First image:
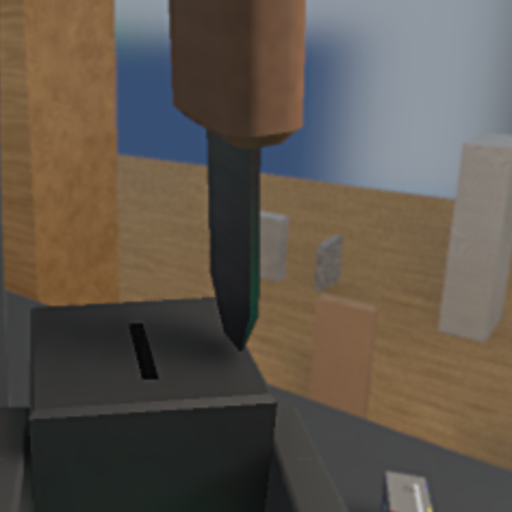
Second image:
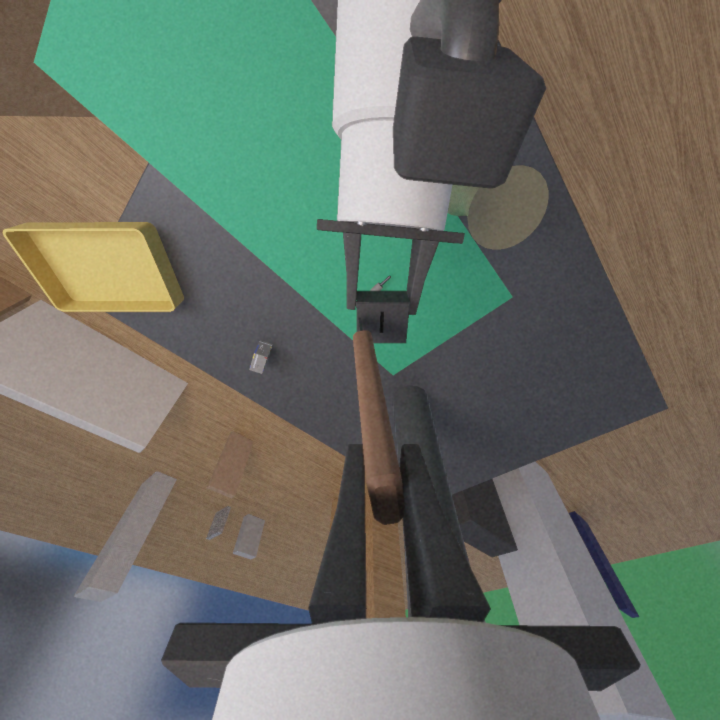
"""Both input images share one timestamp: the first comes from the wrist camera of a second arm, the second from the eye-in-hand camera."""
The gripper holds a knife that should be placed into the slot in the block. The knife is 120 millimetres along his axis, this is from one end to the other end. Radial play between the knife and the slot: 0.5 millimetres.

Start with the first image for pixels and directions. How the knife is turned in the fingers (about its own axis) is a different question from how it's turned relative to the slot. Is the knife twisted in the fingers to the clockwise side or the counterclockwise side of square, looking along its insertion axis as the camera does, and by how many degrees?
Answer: the counterclockwise side, 8 degrees
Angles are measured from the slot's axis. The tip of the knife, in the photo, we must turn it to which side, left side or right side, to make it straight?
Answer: left
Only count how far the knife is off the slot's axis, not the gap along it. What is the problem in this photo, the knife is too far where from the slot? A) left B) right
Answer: B
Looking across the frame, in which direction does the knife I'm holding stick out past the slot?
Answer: To the right.
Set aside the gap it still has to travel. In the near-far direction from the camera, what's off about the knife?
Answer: It's too far from the camera.
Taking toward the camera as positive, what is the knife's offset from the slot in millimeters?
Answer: -2.4 mm
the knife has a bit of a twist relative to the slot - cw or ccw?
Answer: ccw
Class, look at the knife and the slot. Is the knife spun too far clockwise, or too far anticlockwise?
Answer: anticlockwise
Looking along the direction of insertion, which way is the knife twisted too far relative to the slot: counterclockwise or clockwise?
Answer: counterclockwise
